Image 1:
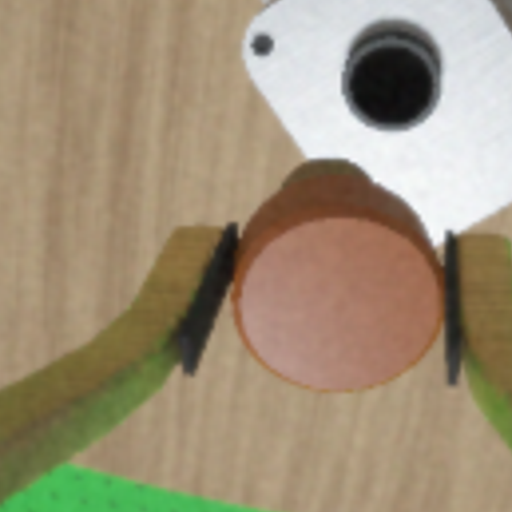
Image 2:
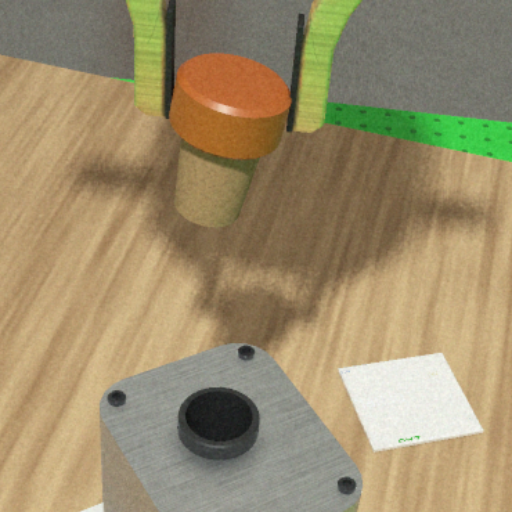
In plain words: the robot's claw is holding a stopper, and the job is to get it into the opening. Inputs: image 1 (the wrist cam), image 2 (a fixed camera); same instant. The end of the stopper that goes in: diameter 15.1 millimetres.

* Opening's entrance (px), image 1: (391, 85)
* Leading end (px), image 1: (329, 204)
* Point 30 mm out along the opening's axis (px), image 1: (383, 142)
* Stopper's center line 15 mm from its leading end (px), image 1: (334, 252)
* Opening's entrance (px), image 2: (219, 415)
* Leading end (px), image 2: (207, 207)
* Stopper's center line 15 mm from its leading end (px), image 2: (221, 143)
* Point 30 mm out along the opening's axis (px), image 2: (226, 322)
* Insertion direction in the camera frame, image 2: [-0.12, 0.71, 0.69]
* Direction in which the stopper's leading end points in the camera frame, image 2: [-0.26, 0.73, 0.63]
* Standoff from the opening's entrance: 58.6 mm
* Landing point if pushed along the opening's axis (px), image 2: (196, 406)
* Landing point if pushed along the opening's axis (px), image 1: (361, 73)
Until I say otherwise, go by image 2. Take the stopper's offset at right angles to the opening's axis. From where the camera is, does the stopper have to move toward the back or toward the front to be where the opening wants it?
front
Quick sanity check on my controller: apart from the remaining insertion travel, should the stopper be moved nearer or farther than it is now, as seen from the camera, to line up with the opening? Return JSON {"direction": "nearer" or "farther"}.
{"direction": "nearer"}
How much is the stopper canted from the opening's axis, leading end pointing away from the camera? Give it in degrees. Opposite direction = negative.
-3
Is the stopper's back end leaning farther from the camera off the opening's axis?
Yes
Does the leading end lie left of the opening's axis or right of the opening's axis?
Left
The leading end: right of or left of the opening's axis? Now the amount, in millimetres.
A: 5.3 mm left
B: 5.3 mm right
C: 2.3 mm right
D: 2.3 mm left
A
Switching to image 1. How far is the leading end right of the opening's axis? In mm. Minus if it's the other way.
-5.8
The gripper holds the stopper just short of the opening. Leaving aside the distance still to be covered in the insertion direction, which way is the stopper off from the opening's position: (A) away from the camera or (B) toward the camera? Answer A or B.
B
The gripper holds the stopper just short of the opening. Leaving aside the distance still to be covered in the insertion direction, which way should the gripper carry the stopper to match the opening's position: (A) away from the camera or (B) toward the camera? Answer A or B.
A
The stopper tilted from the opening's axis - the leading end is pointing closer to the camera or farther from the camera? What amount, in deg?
5° farther
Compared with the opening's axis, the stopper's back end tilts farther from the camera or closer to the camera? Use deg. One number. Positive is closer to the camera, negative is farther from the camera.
+5
